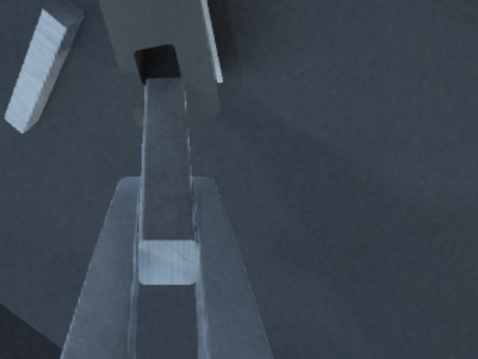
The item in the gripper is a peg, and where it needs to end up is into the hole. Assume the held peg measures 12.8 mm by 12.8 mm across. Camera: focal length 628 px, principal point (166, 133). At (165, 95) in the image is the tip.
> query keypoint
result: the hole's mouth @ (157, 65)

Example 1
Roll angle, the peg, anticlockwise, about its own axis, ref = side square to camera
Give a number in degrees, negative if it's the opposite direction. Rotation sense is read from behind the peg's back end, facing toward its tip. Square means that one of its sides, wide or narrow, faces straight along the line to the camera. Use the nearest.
-1

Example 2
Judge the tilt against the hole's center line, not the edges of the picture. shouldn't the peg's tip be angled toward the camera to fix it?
yes

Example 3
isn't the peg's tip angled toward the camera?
no

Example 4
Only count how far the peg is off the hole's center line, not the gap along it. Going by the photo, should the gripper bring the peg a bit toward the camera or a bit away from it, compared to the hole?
A bit toward the camera, 11 mm.

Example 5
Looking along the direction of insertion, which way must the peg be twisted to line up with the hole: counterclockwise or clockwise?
counterclockwise

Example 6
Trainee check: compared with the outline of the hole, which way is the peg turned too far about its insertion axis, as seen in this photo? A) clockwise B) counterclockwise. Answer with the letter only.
A

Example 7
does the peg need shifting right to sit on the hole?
no

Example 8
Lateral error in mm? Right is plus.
3 mm

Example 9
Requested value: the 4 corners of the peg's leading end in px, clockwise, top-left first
(145, 78), (184, 78), (184, 112), (146, 112)

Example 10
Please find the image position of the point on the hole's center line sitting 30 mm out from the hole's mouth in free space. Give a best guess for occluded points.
(156, 115)

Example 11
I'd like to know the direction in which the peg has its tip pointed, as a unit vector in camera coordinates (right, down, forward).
[-0.01, -0.51, 0.86]

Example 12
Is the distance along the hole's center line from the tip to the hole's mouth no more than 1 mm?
Yes

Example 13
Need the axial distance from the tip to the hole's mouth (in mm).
1

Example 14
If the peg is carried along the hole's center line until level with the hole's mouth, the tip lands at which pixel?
(165, 94)
